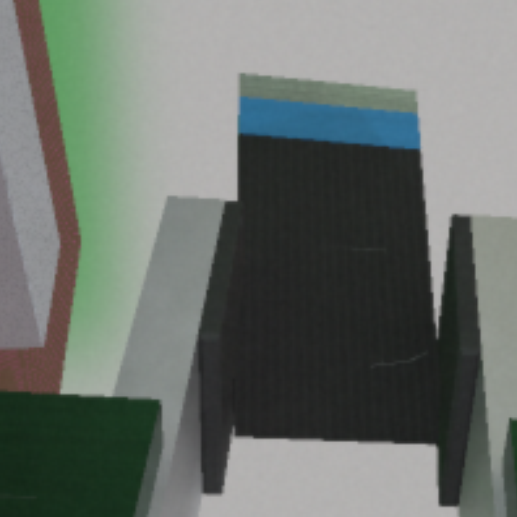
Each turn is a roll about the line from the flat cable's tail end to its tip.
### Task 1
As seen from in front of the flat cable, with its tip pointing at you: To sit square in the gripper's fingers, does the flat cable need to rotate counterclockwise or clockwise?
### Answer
Clockwise
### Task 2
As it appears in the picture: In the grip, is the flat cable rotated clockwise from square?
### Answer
Yes
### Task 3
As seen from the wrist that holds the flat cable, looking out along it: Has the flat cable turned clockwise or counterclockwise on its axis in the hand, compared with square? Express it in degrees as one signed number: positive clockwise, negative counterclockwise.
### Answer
8.1
